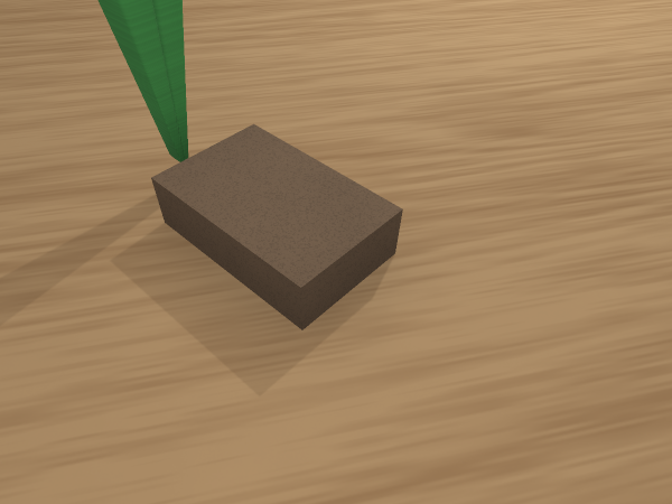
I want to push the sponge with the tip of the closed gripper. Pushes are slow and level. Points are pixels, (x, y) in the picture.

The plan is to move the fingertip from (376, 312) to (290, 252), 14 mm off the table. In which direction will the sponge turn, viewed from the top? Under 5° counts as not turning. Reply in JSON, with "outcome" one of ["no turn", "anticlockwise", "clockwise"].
{"outcome": "clockwise"}
